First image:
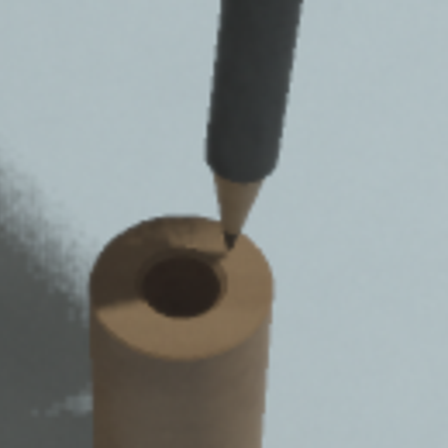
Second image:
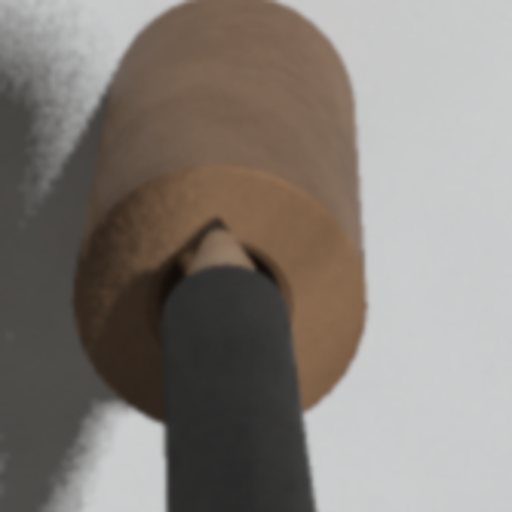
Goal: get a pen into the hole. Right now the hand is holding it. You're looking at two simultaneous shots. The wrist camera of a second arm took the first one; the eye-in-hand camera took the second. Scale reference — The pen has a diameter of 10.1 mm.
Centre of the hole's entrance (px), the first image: (181, 282)
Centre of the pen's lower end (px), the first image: (229, 248)
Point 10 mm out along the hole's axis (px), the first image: (182, 236)
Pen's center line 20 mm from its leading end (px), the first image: (241, 157)
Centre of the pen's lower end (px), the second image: (217, 223)
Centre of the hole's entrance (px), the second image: (219, 308)
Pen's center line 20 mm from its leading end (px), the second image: (225, 322)
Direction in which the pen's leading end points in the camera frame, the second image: [-0.05, -0.56, 0.83]
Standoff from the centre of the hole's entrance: 1.4 mm
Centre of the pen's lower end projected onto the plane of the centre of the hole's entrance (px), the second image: (217, 216)
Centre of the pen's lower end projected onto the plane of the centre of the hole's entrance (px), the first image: (229, 254)
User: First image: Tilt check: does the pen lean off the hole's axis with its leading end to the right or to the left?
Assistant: Left
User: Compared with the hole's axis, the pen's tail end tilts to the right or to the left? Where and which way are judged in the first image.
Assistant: Right
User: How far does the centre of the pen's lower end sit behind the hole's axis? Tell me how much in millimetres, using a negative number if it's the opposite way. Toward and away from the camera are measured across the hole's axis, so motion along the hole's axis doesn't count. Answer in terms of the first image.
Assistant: 5.5
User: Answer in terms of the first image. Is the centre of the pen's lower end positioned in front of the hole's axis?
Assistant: No
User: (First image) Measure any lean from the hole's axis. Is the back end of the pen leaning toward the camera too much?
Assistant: Yes
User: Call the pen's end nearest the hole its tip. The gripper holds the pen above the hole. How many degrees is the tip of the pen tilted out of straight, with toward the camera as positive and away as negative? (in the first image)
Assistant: -2°
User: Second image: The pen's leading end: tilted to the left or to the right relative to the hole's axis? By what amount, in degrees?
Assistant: Left, 3°
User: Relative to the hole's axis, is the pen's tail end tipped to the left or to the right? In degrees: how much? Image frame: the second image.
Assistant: Right, 3°
